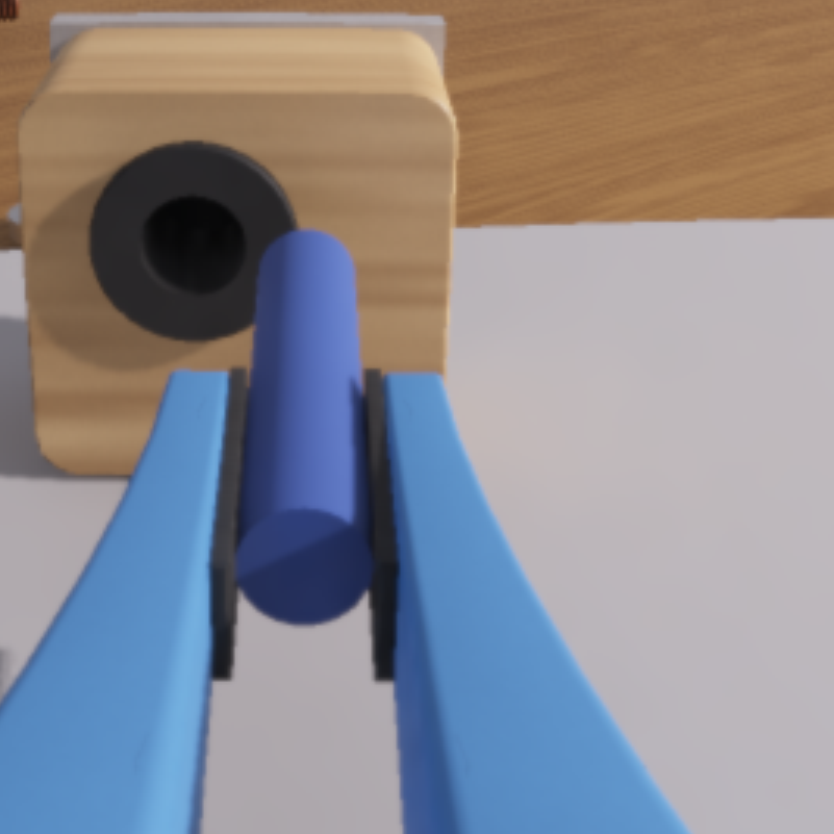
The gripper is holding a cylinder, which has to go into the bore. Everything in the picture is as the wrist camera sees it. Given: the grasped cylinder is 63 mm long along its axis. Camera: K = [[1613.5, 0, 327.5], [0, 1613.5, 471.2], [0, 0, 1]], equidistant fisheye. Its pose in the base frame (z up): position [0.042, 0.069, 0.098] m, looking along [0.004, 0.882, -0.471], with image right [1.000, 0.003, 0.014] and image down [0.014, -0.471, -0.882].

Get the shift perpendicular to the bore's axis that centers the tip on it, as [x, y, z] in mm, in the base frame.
[-13.4, -0.2, 0.4]
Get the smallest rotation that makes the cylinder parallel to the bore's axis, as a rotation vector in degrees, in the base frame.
[0, 0, 0]
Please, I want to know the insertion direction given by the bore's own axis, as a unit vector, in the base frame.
[-0.01, 1.00, 0.00]
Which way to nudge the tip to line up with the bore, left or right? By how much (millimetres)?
Left, 13.4 mm
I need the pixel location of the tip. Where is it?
(306, 274)
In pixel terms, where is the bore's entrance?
(192, 246)
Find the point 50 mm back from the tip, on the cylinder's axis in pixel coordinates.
(304, 486)
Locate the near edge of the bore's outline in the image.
(197, 196)
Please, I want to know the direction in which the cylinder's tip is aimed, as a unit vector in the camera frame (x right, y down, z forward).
[-0.01, -0.47, 0.88]
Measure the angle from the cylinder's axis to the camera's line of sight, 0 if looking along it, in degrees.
21.1°
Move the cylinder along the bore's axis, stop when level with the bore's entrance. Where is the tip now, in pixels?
(306, 250)
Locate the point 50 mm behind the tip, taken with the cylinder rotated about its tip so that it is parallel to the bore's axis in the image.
(304, 486)
